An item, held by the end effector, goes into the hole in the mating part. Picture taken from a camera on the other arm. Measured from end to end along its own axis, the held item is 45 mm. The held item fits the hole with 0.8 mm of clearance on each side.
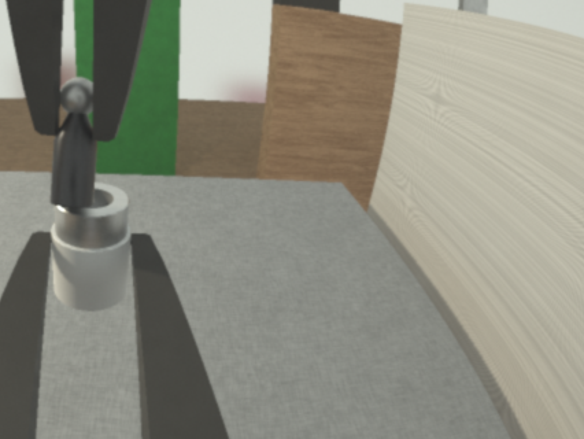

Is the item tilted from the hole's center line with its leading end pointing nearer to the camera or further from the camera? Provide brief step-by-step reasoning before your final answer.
If it were straight, the item would be seen about 62° from end-on
It's seen about 82° from end-on
Its rear end leans 82 - 62 = 20° further from the camera, so its leading end points nearer to the camera
Answer: Nearer

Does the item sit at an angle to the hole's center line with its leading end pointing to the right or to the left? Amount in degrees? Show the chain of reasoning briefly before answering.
Leading end at [71, 204]
30 mm back along its center line: [77, 120]
If it were straight, that would be at [71, 123]
The difference has a component of 5.4 px to the right
At about 2.95 px/mm, that's 5.4 / 2.95 = 1.8 mm
Its rear end leans asin(1.8 / 30) = 3° that way, so its leading end points to the left
Answer: Left, 3°

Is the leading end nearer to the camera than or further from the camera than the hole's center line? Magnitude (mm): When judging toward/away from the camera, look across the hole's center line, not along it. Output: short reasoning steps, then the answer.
Leading end at [71, 204], hole at [91, 198]
Gap along the axis ≈ 3.3 mm
Pushed straight in, it lands at [71, 213]
Its miss has a component of 15.1 px nearer to the camera
Scale that way ≈ 1.26 px/mm
Offset = 15.1 / 1.26 = 12.0 mm
Answer: Nearer, 12.0 mm

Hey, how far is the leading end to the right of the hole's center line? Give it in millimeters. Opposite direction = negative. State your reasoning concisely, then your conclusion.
Leading end at [71, 204], hole at [91, 198]
Gap along the axis ≈ 3.3 mm
Pushed straight in, it lands at [71, 213]
Its miss has a component of 20.1 px to the left
Scale that way ≈ 2.69 px/mm
Offset = 20.1 / 2.69 = 7.5 mm
Answer: -7.5

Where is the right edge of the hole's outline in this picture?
[113, 198]

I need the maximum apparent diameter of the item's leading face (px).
40 px

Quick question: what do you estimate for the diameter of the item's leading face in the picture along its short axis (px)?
6 px

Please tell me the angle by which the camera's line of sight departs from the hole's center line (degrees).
63°
